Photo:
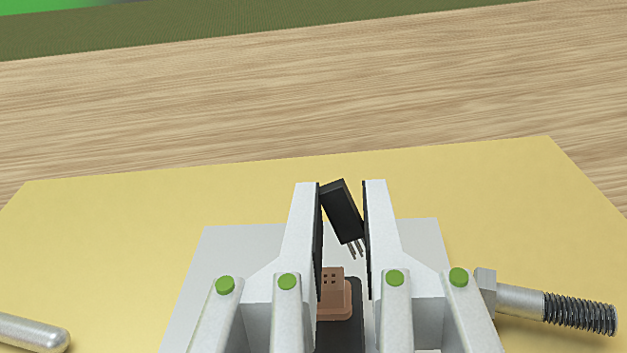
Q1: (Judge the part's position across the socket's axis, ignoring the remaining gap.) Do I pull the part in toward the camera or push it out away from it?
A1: Pull it in toward the camera, 6.5 mm.
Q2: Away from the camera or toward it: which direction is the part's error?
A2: Away from the camera.
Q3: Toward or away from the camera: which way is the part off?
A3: Away from the camera
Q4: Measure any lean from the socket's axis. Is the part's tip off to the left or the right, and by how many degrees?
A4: The right, 20°
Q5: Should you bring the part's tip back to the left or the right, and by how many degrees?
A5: The left, 20°
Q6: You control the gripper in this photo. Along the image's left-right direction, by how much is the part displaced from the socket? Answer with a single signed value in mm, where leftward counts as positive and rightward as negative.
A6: -12.5 mm
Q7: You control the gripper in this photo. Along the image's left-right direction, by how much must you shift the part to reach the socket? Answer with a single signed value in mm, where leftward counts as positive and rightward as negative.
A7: +12.5 mm
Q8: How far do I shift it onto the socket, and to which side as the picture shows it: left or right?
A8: 12.5 mm to the left
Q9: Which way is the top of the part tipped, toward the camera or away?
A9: away
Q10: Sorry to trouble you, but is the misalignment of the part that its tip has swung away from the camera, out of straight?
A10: No
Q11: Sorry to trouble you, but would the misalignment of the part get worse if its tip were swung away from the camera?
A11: No
